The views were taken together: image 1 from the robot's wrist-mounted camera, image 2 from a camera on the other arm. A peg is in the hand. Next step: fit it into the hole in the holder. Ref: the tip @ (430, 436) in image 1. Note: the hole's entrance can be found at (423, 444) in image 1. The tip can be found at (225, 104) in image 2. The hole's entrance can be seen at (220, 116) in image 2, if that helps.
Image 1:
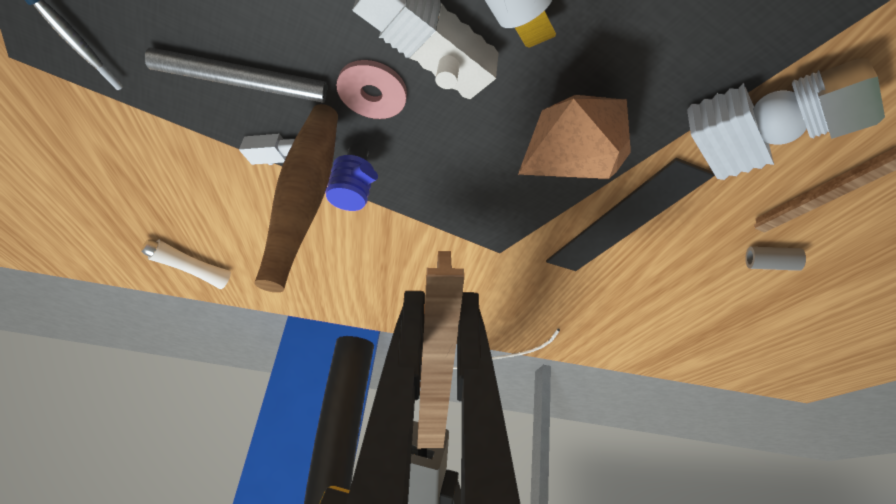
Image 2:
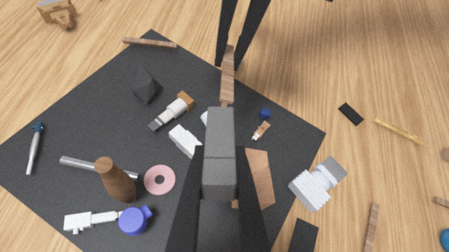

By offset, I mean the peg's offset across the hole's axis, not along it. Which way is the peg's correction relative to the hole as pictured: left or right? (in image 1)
Left
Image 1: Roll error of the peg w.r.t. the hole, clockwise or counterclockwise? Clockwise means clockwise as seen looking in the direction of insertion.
Counterclockwise
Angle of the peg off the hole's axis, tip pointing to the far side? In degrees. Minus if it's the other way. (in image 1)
0
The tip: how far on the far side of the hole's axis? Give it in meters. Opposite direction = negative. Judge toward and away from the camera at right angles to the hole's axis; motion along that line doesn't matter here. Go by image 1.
-0.002
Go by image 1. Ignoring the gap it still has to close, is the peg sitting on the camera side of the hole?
Yes
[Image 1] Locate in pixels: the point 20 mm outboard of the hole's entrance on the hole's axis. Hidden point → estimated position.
(423, 416)
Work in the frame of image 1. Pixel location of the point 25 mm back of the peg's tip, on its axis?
(433, 397)
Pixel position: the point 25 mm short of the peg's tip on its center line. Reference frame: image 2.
(226, 84)
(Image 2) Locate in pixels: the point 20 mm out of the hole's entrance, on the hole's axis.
(220, 97)
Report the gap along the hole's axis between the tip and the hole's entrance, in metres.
0.010
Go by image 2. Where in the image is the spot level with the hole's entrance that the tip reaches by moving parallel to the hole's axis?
(225, 114)
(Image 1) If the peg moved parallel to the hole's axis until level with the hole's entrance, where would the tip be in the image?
(430, 450)
